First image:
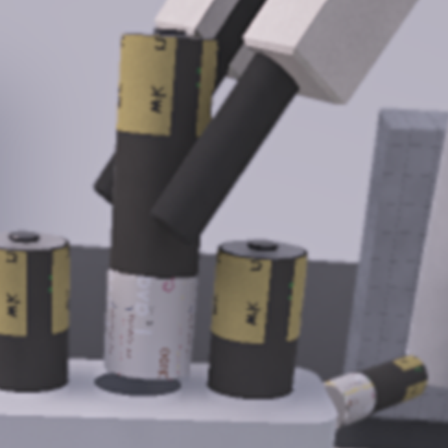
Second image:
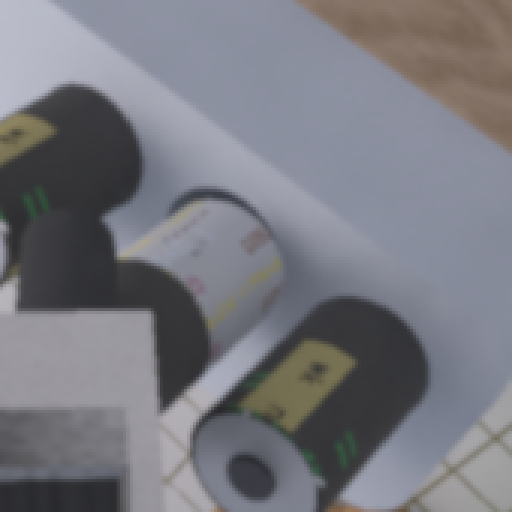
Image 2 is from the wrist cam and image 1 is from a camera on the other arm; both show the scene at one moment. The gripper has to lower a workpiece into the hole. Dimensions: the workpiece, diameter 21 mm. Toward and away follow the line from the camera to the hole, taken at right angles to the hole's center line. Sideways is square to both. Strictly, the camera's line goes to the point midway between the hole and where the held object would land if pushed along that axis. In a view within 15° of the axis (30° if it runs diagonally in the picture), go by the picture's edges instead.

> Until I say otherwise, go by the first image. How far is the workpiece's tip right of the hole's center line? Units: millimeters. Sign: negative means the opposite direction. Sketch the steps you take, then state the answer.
Tip at (146,370), hole at (137,383)
Gap along the axis ≈ 2.9 mm
Pushed straight in, it lands at (146,382)
Its miss has a component of 8.4 px right
Scale that way ≈ 4.1 px/mm
Offset = 8.4 / 4.1 = 2.0 mm
Answer: 2.0

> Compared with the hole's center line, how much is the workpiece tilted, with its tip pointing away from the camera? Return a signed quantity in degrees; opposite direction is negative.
-4

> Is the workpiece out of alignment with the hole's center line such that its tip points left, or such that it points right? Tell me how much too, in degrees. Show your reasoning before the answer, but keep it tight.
Tip at (146,370)
50 mm back along its center line: (162,139)
If it were straight, that would be at (157,141)
The difference has a component of 4.8 px right
At about 4.5 px/mm, that's 4.8 / 4.5 = 1.1 mm
Its tail end leans asin(1.1 / 50) = 1° that way, so its tip points left
Answer: left, 1°

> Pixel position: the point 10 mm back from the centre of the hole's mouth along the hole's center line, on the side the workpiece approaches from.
(139,341)

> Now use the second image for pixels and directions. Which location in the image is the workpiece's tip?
(223,263)

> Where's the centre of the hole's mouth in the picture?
(220,250)

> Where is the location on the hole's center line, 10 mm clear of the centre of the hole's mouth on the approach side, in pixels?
(185,279)

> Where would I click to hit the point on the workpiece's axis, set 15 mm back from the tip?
(172,305)

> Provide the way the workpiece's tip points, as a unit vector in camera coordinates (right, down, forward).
[0.55, -0.48, 0.69]

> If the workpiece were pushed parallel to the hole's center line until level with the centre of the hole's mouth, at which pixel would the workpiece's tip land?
(233,255)

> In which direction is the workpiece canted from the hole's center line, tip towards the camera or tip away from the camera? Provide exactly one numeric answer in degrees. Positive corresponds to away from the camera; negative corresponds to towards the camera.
5

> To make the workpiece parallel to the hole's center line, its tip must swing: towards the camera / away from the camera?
towards
